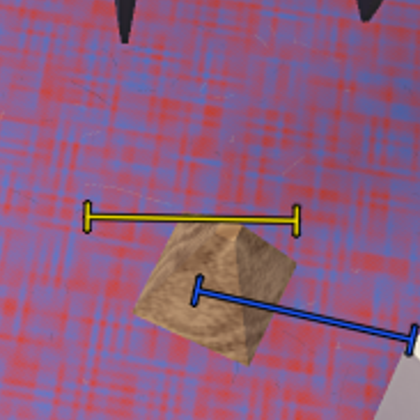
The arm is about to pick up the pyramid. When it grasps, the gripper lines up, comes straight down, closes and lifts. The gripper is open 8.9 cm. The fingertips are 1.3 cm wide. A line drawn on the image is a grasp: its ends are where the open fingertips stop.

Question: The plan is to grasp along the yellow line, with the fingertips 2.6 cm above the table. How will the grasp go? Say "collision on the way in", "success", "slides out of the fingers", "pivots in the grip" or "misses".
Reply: slides out of the fingers
